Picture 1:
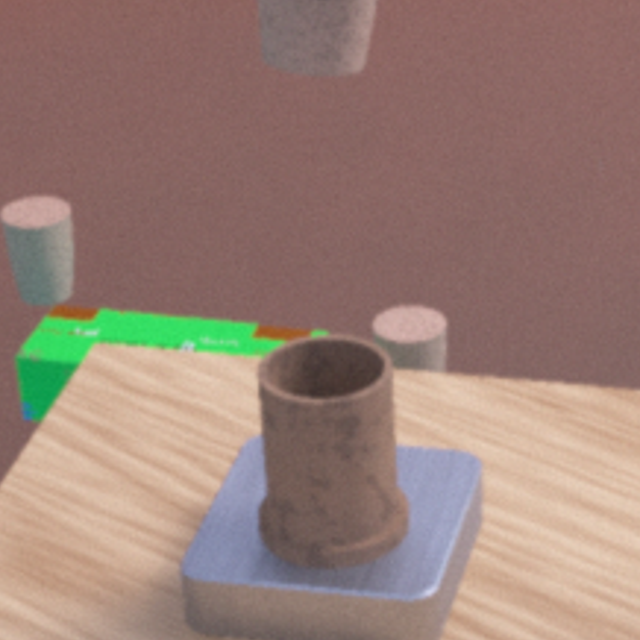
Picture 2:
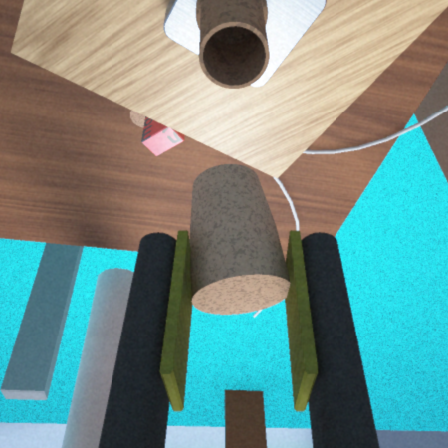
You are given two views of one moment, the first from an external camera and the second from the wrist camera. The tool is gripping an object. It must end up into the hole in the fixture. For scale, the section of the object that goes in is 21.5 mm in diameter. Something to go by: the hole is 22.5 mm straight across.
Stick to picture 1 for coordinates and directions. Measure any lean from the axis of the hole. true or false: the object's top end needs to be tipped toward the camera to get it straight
true
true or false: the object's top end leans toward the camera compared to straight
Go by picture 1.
false
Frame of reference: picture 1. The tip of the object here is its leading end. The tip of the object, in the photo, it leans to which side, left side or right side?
left
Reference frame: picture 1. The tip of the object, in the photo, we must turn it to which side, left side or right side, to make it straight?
right
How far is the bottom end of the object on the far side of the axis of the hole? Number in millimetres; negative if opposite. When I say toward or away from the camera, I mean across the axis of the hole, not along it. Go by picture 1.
-4.0
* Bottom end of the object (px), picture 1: (313, 61)
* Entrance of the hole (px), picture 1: (325, 368)
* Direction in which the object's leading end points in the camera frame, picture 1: [-0.11, 0.91, 0.39]
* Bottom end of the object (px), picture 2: (225, 185)
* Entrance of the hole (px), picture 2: (234, 57)
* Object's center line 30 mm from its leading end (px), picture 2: (241, 291)
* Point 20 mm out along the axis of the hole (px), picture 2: (236, 89)
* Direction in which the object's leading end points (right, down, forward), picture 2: [-0.13, -0.85, 0.51]
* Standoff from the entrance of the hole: 64.2 mm
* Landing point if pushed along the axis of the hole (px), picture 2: (222, 57)
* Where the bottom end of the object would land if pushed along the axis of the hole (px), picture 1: (332, 378)
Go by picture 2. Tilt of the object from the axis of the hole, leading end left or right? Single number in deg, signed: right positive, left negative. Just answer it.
-5
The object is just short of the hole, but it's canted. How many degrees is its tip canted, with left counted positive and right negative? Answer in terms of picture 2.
+5°
